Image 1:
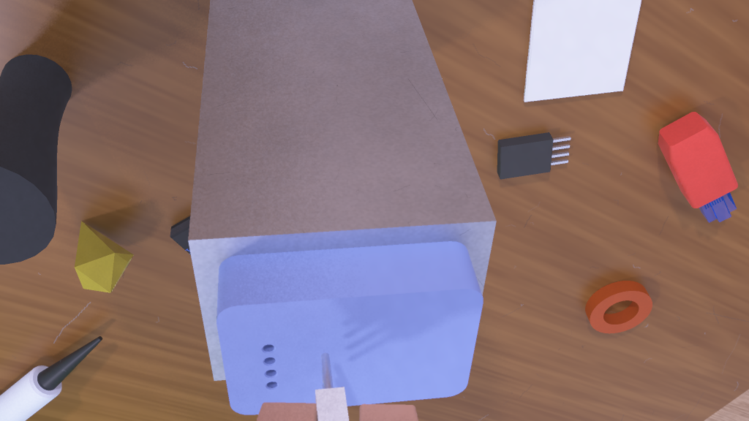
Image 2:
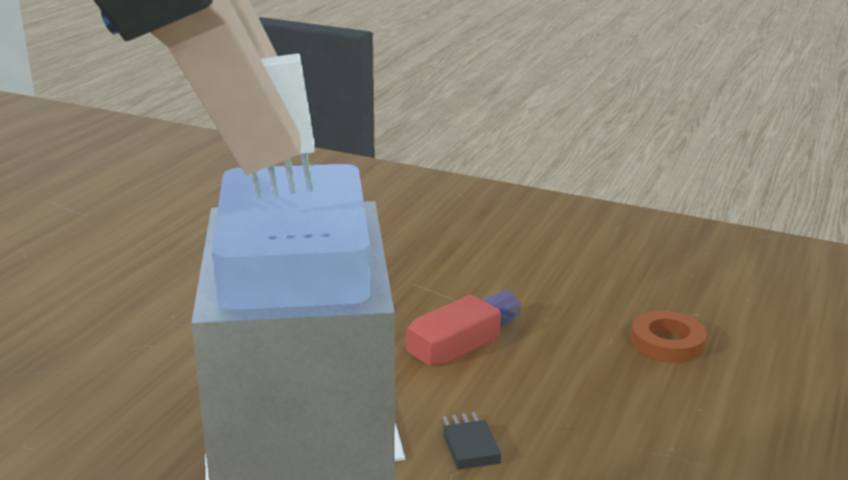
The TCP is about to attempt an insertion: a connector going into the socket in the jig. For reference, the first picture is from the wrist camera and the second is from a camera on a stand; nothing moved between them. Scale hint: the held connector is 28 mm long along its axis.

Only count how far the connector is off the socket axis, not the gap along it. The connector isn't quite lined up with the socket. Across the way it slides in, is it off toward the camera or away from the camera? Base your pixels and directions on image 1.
toward
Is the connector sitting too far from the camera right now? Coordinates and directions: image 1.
No
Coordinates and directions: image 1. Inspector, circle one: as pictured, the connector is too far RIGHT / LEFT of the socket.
Right
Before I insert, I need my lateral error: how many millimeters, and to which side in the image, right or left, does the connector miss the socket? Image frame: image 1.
9.4 mm, right
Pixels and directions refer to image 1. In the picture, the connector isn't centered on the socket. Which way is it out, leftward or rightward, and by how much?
Rightward, 9.4 mm
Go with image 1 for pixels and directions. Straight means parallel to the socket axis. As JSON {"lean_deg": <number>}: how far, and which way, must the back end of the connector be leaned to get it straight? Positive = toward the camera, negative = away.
{"lean_deg": -6}
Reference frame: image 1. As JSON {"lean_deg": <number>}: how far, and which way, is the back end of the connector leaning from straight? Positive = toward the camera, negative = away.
{"lean_deg": 6}
